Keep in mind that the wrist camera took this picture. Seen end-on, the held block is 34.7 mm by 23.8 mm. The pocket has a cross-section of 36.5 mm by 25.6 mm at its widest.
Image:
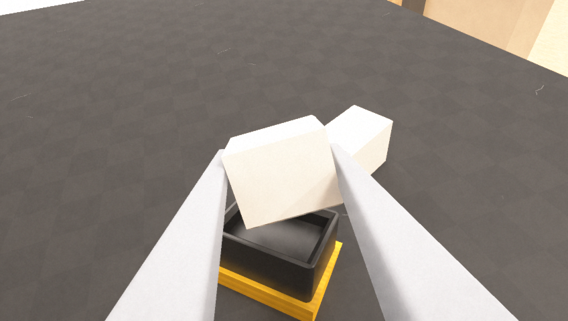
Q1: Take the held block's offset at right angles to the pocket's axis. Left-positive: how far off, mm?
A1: -6.4 mm

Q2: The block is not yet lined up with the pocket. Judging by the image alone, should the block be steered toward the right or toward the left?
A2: Toward the left

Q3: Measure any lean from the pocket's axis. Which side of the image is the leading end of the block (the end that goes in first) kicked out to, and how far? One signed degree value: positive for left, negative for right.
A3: -16°

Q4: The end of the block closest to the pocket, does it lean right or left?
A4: It leans right.

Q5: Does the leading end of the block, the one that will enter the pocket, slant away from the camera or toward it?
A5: toward

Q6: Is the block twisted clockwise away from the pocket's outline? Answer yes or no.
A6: No

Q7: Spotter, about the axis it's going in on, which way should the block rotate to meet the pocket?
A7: Clockwise
